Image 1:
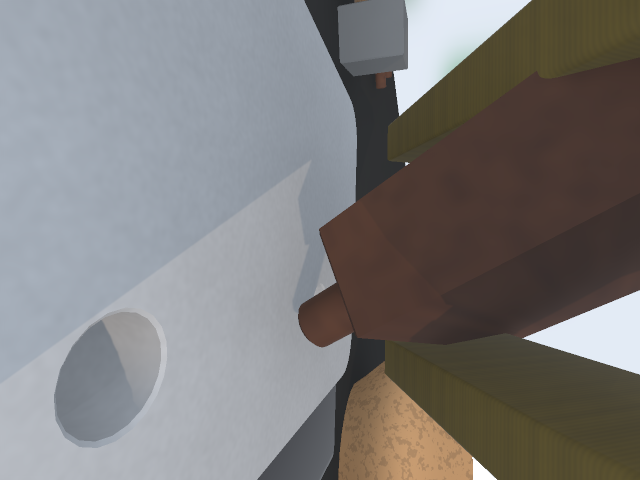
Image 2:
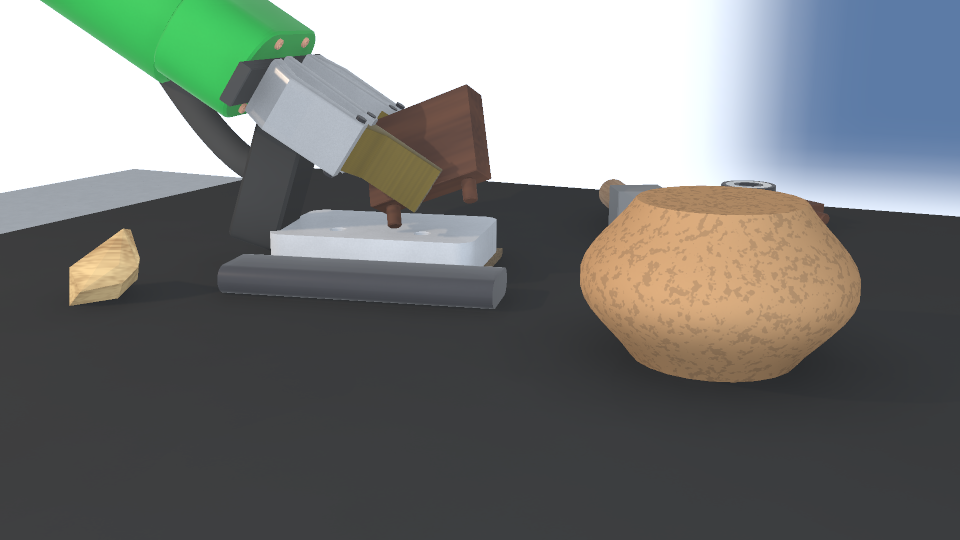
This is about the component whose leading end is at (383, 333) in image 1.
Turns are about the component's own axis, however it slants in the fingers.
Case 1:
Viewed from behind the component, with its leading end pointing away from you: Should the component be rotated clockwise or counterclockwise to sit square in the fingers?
Counterclockwise
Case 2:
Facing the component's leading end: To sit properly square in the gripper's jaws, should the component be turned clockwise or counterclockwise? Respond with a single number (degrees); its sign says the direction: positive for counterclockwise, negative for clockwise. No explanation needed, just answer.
-15
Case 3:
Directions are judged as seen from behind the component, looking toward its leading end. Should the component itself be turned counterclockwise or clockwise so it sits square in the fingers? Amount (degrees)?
Counterclockwise, 15°
